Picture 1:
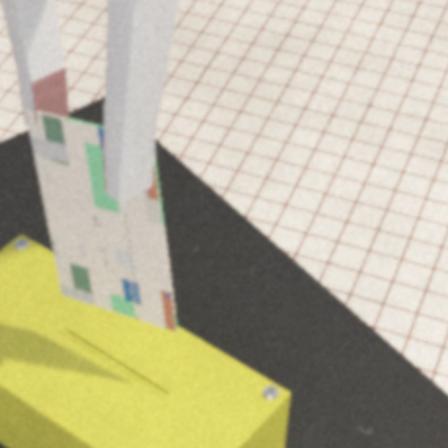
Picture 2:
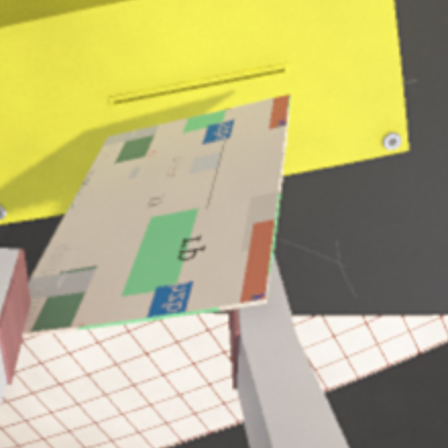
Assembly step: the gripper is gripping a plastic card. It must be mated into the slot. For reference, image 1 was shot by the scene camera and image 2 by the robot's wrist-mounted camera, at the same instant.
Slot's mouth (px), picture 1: (116, 360)
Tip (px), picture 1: (118, 312)
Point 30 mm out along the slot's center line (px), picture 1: (114, 310)
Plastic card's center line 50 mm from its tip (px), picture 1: (100, 207)
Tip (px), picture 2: (196, 117)
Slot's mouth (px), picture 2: (198, 86)
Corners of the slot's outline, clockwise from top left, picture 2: (115, 100), (281, 68), (282, 72), (116, 104)
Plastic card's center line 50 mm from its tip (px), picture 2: (161, 216)
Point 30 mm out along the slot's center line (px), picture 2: (199, 132)
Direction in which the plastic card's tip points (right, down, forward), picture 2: [0.17, -0.39, 0.90]
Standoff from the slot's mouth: 26.1 mm
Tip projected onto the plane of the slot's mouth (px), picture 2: (195, 79)
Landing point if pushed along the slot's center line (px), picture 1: (120, 356)
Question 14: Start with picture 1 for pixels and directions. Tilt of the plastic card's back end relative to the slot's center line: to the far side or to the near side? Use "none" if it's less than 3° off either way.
Far side
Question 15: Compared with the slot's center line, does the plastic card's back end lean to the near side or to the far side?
Far side
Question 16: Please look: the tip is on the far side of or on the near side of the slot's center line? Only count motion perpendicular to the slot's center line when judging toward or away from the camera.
Far side
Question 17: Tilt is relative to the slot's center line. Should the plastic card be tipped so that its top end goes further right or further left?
right
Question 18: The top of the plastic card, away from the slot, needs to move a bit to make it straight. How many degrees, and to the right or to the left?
5.5° to the right
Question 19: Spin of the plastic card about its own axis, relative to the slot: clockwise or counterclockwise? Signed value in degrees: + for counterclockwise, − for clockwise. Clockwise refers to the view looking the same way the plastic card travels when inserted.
7.2
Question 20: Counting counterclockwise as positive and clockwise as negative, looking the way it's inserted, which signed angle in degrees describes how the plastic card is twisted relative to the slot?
7.2°
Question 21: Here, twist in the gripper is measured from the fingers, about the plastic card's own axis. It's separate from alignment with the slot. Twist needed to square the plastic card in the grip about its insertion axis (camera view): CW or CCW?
CW
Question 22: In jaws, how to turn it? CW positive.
+19.0°
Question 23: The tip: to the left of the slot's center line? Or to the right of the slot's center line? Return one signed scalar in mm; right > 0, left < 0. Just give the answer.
1.6
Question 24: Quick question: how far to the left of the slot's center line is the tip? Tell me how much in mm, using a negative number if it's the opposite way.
-1.6
